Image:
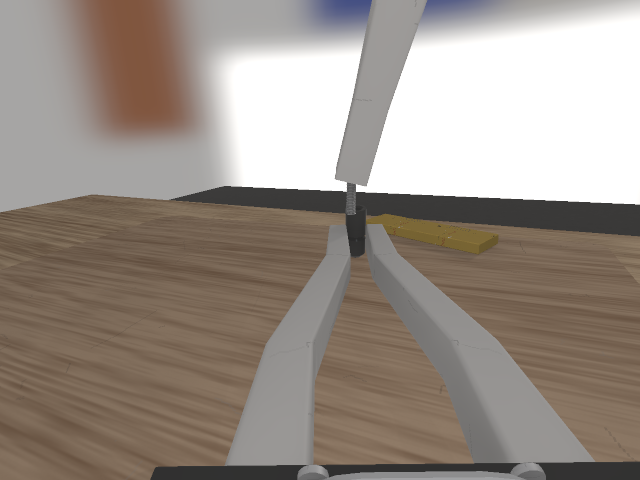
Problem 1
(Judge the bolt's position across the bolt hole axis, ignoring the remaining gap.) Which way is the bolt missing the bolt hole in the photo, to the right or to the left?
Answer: It's missing it to the left.

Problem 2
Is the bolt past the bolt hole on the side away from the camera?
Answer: No
